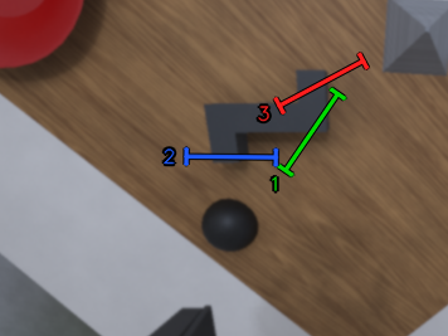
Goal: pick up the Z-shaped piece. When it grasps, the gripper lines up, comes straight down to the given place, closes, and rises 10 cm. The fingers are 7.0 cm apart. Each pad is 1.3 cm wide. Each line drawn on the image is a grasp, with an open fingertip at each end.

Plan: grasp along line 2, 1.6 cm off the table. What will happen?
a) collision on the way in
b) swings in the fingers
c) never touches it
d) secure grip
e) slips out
d
